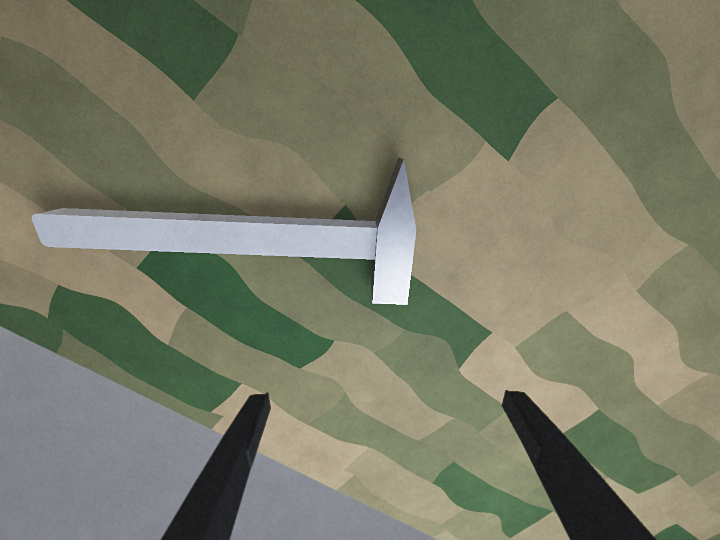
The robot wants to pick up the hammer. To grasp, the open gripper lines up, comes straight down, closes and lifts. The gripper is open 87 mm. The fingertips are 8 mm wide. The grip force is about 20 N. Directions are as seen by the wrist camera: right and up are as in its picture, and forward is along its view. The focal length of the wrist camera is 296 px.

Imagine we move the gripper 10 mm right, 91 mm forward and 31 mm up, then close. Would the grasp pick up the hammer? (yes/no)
no
